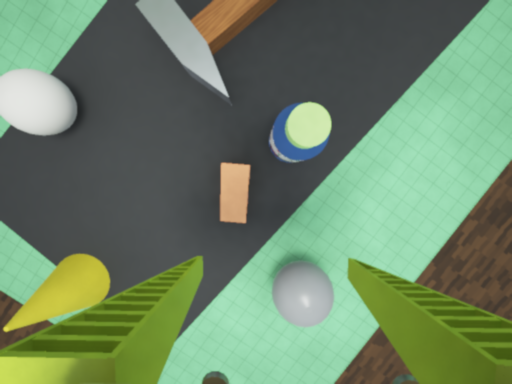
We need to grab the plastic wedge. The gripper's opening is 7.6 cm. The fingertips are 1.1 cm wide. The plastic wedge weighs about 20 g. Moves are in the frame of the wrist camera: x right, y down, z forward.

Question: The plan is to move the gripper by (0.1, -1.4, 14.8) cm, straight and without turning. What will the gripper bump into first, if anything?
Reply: The plastic wedge

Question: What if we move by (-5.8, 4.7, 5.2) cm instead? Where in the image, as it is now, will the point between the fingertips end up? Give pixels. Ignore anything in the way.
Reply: (190, 308)

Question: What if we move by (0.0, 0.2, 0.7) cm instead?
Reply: (274, 267)

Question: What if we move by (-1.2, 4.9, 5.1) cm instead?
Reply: (252, 311)

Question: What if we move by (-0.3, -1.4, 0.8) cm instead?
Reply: (268, 237)

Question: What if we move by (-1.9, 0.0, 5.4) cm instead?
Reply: (244, 244)

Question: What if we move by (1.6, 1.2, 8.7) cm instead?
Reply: (285, 250)

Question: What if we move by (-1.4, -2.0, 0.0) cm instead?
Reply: (248, 229)

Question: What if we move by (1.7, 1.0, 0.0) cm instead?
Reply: (307, 285)
